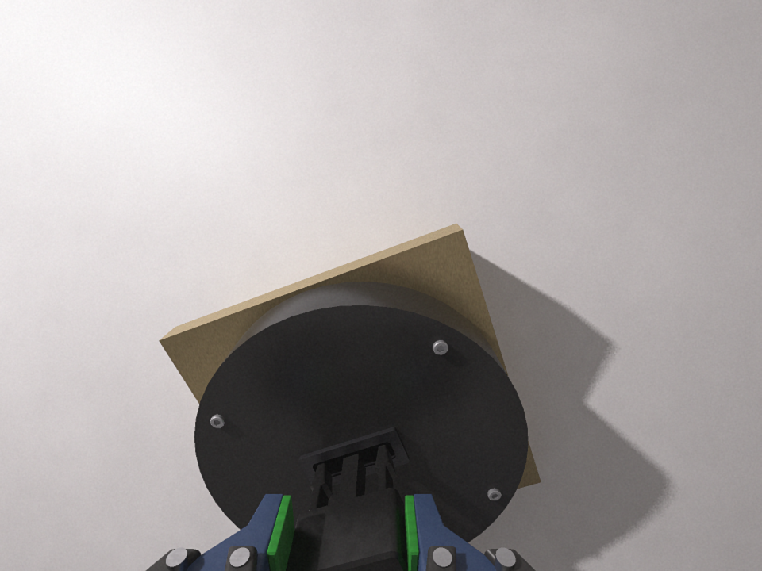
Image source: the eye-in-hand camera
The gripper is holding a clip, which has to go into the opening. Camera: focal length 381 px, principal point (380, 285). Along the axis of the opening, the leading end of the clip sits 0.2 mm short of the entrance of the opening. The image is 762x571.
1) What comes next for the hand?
It's lined up and straight, so push it straight in.
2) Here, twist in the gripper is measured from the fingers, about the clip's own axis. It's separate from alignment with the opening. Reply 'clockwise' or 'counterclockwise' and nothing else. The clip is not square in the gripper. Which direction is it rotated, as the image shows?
counterclockwise
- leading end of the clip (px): (354, 462)
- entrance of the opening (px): (353, 461)
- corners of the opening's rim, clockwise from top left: (311, 465), (389, 441), (396, 457), (320, 480)
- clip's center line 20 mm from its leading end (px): (350, 511)
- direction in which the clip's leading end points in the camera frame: [0.00, -0.33, 0.94]
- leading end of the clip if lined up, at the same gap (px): (353, 461)
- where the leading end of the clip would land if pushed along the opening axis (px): (354, 461)
